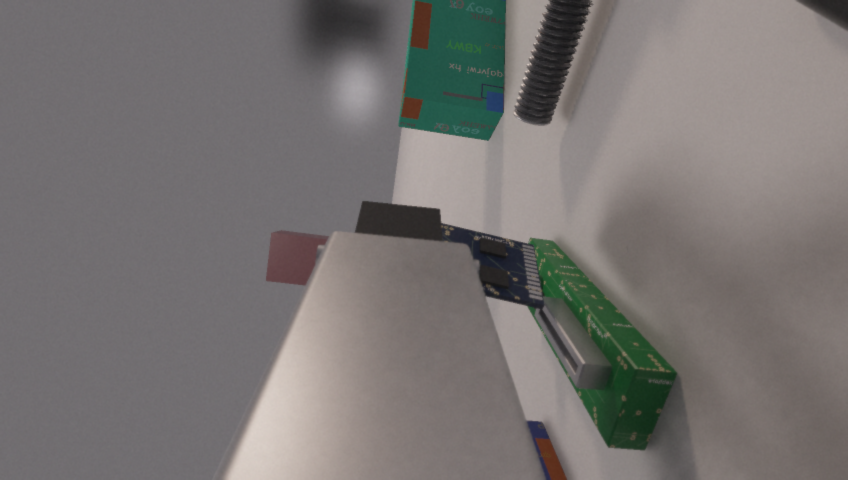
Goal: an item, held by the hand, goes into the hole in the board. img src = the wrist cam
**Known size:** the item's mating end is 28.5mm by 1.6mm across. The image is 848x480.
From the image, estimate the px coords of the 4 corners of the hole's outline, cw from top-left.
x=539, y=306, x=577, y=366, x=574, y=373, x=538, y=312
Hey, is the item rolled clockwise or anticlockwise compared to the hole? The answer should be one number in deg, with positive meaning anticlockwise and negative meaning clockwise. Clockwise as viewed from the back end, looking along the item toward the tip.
-15
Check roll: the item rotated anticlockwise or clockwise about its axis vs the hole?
Clockwise
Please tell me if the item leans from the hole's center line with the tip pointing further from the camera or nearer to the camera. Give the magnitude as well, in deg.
4° nearer
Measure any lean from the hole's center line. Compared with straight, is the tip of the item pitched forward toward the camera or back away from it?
The tip is pitched forward toward the camera.
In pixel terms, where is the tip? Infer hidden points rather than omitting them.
x=538, y=274
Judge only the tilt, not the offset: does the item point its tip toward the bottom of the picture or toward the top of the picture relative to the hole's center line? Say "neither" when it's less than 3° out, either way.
Down
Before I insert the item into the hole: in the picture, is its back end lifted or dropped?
Lifted
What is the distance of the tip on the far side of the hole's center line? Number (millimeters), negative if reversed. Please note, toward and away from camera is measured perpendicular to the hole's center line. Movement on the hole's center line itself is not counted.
8.9
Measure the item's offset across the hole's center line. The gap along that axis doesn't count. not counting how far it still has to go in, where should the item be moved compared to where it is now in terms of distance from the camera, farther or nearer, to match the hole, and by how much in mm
nearer, 8.9 mm
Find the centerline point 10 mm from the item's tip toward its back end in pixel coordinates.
x=504, y=266
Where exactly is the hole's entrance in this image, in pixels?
x=555, y=336
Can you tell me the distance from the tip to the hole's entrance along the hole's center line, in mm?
2.9
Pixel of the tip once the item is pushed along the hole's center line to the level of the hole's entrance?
x=547, y=275
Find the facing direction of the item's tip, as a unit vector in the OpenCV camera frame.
[0.97, 0.23, 0.03]
